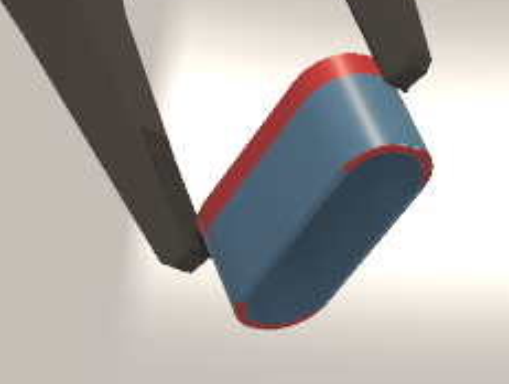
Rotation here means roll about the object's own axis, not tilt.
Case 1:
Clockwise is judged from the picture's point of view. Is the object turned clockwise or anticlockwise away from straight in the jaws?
Anticlockwise

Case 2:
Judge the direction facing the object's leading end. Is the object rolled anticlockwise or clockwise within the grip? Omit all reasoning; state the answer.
Anticlockwise

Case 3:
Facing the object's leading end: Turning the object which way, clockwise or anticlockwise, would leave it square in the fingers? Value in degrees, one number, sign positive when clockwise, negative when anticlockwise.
+15

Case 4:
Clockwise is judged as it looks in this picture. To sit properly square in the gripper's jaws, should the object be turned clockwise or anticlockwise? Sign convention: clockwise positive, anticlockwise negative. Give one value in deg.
+15
